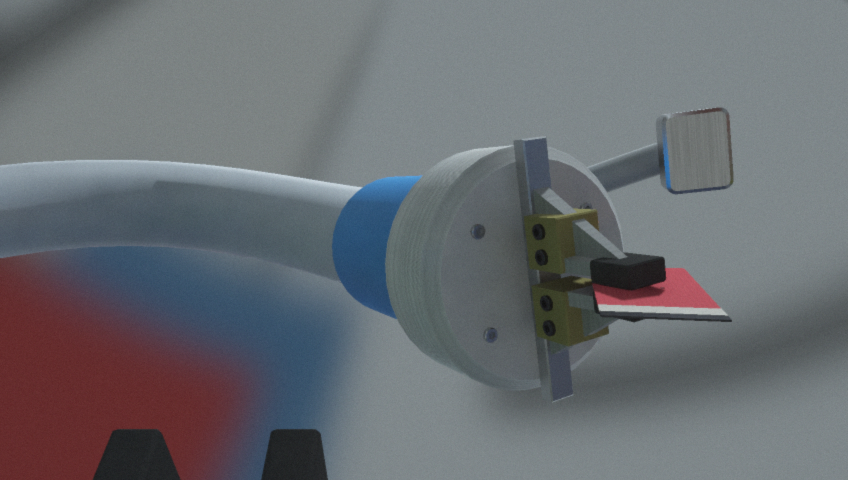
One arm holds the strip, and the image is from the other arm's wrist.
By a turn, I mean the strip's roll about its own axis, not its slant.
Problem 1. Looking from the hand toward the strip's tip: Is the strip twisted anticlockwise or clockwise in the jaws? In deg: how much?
Anticlockwise, 7.0 degrees
